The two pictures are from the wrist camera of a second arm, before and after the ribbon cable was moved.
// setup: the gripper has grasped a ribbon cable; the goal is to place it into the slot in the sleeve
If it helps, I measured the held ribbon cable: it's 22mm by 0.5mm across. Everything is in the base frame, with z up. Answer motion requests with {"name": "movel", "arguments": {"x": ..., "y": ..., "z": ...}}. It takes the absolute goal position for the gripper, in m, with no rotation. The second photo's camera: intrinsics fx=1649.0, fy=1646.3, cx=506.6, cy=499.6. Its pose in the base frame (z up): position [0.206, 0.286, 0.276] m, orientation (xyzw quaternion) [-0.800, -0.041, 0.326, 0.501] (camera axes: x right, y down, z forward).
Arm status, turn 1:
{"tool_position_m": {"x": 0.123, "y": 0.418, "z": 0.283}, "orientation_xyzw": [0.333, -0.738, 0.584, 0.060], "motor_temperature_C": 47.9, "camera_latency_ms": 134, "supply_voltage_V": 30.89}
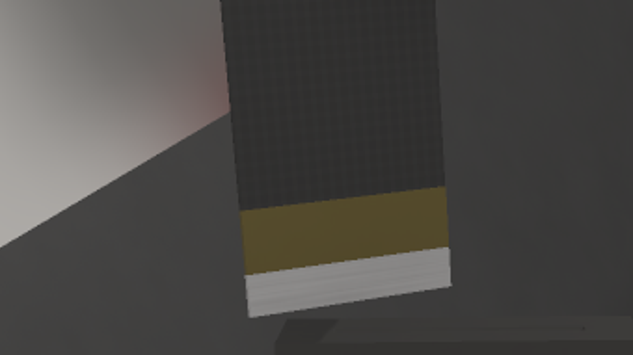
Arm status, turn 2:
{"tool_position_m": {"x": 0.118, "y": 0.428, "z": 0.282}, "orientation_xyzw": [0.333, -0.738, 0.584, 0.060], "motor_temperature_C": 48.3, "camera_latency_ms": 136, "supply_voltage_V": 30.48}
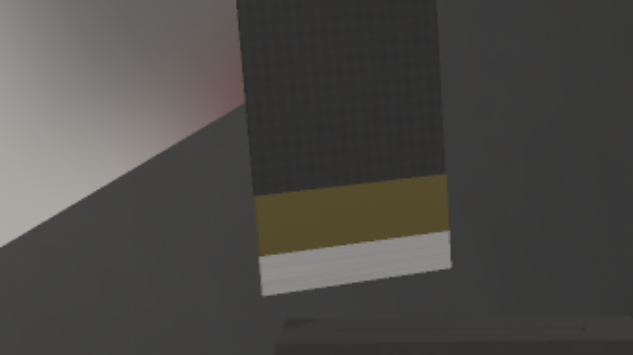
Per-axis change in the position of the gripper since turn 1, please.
{"x": -0.005, "y": 0.010, "z": -0.001}

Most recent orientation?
[0.333, -0.738, 0.584, 0.060]
